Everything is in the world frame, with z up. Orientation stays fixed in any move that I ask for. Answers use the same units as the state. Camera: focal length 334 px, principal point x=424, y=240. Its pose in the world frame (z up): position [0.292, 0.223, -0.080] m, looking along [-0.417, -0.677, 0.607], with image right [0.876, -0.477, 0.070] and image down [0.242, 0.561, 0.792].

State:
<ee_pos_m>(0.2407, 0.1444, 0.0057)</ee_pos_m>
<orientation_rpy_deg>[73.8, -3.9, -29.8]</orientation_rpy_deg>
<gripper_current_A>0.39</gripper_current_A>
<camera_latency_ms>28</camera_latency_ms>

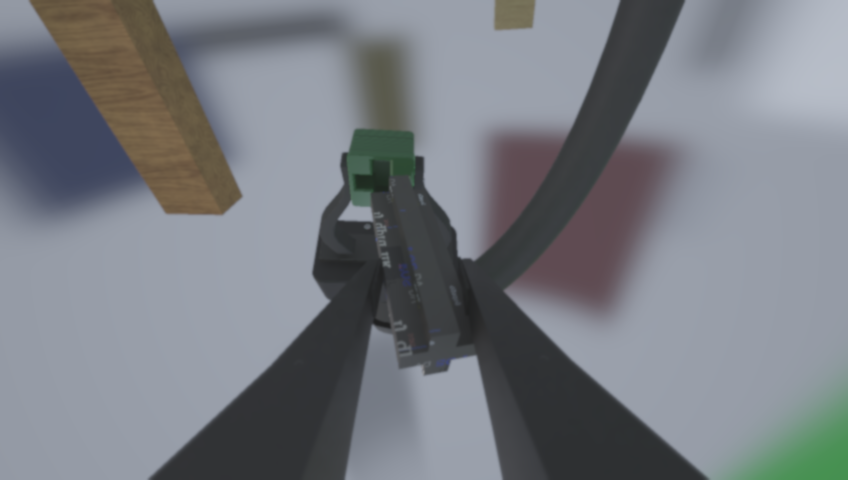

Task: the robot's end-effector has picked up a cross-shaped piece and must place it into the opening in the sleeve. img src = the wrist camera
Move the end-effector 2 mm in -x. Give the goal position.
(0.2387, 0.1444, 0.0057)
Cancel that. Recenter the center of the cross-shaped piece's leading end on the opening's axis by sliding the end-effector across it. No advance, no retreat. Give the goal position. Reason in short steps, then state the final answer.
Now at (0.2407, 0.1444, 0.0057)
Move by (-0.0071, 0.0041, -0.0007)
x: 0.2407 - 0.0071 = 0.2336
y: 0.1444 + 0.0041 = 0.1485
z: 0.0057 - 0.0007 = 0.0050
=> (0.2336, 0.1485, 0.0050)
